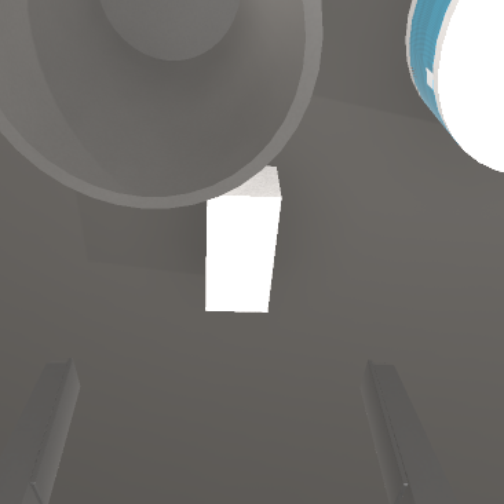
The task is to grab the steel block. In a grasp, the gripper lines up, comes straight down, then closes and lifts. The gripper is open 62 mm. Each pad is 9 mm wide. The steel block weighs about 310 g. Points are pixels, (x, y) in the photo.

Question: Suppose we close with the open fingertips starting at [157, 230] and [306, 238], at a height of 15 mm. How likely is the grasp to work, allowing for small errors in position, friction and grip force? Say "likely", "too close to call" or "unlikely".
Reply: likely
